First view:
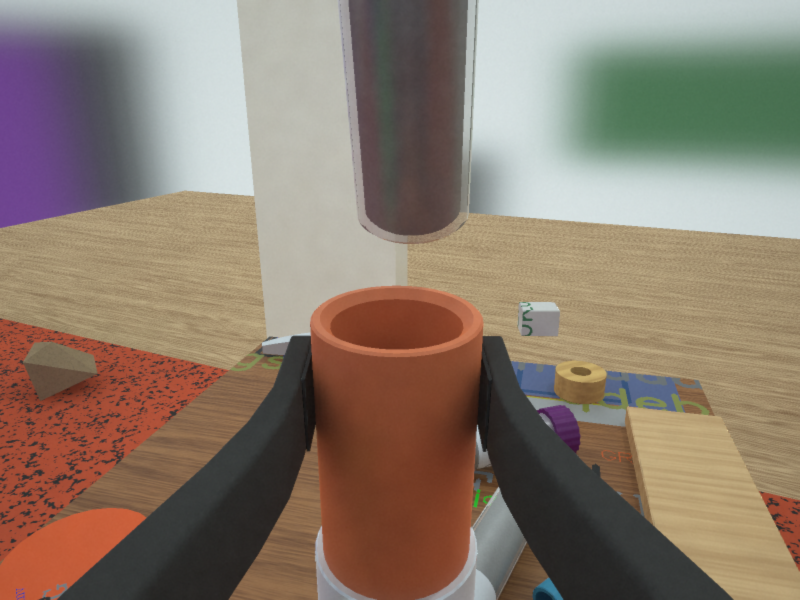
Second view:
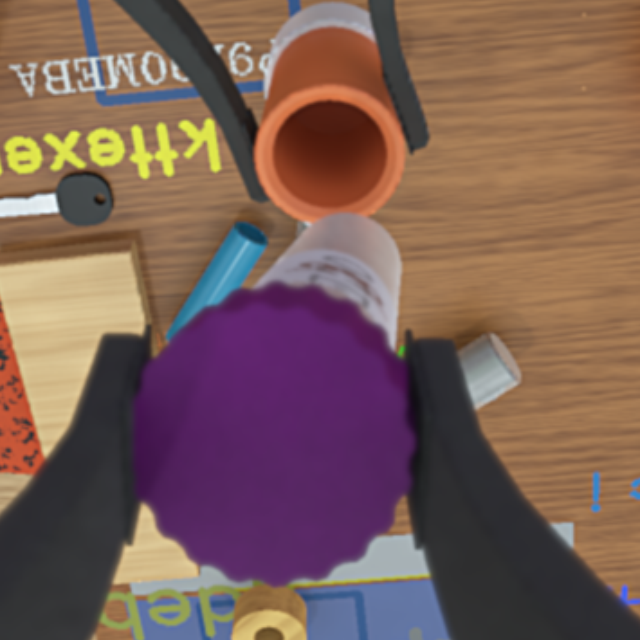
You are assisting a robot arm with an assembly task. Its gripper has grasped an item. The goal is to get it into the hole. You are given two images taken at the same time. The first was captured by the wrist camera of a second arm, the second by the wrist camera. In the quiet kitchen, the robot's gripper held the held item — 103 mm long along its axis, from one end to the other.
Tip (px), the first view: [412, 216]
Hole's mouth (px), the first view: [396, 315]
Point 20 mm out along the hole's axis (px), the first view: [397, 191]
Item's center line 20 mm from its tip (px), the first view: [410, 107]
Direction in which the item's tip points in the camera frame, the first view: [0.03, 0.77, 0.63]
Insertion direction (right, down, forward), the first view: [0.00, 0.93, 0.37]
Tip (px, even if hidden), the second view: [345, 266]
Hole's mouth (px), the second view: [329, 157]
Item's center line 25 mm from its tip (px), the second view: [335, 290]
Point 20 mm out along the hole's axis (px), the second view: [328, 198]
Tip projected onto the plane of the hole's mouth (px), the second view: [345, 239]
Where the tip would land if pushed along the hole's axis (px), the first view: [412, 279]

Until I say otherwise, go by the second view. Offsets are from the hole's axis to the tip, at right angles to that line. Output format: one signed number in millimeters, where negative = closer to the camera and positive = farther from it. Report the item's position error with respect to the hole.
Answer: 16.5

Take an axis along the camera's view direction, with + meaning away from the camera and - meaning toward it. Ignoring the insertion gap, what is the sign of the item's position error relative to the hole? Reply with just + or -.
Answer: +

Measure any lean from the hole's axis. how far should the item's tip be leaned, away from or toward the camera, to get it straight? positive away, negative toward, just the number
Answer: -17.0°

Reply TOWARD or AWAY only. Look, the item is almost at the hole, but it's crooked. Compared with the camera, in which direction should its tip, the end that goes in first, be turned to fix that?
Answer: TOWARD

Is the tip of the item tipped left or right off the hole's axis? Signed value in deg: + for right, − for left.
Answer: 4.1

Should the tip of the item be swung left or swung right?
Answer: It should be swung left.

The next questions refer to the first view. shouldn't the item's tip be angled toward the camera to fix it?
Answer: yes

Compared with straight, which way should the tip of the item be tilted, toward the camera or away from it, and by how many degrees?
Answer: Toward the camera, 17.4°
